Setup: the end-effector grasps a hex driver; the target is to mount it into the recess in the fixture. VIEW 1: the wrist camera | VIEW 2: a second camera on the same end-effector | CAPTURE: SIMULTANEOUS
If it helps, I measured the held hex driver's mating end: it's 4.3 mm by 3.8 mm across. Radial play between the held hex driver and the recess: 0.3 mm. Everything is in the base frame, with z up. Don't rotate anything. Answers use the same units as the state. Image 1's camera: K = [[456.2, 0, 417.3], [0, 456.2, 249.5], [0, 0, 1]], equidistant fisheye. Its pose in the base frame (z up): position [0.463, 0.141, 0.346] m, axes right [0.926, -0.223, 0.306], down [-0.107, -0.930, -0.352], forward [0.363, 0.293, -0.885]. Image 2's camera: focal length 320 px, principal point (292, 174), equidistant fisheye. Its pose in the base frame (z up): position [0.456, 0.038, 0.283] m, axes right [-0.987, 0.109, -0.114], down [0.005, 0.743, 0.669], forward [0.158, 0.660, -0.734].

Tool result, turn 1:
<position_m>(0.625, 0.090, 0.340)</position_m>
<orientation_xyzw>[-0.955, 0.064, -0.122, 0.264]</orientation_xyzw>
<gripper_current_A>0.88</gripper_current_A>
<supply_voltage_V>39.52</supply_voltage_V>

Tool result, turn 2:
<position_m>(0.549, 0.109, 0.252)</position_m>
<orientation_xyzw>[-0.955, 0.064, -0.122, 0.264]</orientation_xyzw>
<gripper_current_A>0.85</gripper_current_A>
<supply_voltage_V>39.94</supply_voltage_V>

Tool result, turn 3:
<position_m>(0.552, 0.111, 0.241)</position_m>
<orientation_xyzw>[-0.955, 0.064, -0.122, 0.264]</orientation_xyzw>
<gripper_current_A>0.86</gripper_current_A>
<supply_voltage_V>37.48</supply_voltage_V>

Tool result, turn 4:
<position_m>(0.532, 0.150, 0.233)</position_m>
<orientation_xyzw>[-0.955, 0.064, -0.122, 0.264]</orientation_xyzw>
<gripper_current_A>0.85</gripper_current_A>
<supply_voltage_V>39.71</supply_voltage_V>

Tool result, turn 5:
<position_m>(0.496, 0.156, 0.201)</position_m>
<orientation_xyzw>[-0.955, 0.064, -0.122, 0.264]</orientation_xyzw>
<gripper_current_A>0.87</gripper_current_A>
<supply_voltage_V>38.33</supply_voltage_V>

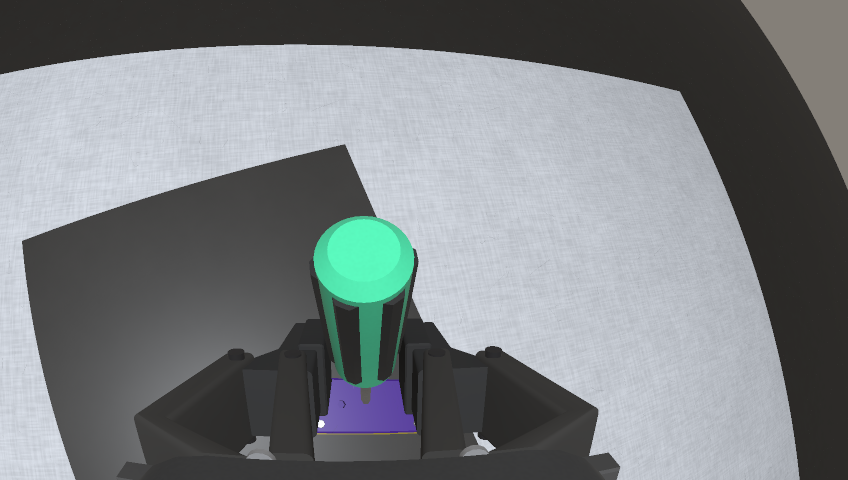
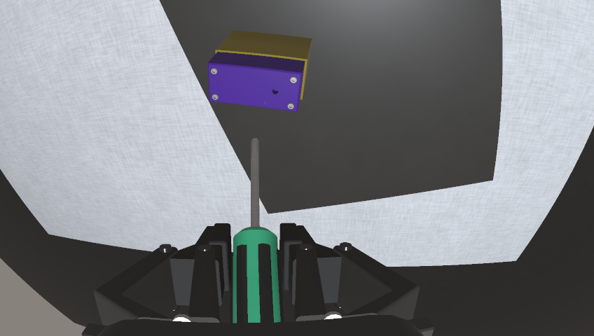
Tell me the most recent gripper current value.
0.87 A
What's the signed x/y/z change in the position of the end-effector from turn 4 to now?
(-0.036, 0.006, -0.032)
